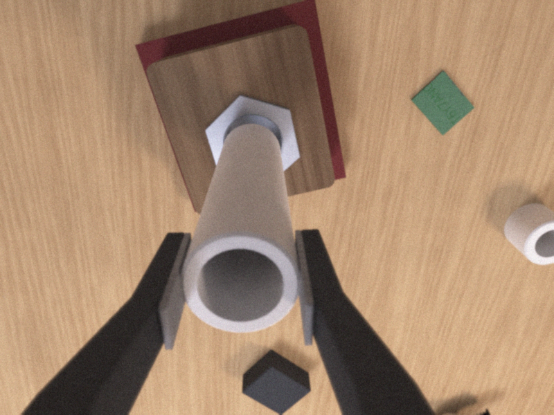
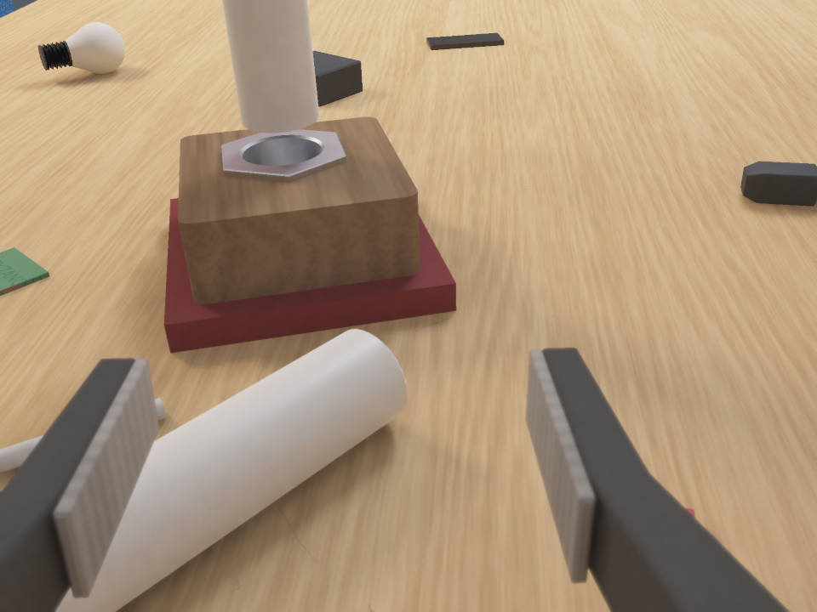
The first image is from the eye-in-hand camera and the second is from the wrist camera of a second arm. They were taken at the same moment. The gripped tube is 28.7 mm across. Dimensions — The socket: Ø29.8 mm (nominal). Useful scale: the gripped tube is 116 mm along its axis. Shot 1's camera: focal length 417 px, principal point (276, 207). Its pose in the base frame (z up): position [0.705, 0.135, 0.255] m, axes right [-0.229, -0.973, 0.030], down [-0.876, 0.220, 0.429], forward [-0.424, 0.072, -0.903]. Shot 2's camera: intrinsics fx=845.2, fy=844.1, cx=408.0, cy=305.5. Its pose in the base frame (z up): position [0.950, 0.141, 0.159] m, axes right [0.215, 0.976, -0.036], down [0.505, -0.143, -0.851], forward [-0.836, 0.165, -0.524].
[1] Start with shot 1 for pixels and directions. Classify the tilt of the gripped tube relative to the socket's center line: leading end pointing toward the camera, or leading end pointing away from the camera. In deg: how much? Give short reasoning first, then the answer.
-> If it were straight, the gripped tube would be seen about 18° from end-on
It's seen about 16° from end-on
Its rear end leans 18 - 16 = 2° toward the camera, so its leading end points away from the camera
=> Away, 2°
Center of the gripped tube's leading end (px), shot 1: (251, 152)
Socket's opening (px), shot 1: (253, 144)
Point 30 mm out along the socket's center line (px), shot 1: (251, 163)
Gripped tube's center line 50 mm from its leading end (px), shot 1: (248, 188)
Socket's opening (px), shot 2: (282, 149)
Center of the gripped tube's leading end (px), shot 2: (280, 118)
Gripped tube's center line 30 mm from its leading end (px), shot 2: (269, 36)
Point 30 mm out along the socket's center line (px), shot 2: (272, 70)
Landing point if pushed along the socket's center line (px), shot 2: (284, 148)
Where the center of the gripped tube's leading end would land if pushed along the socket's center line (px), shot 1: (252, 145)
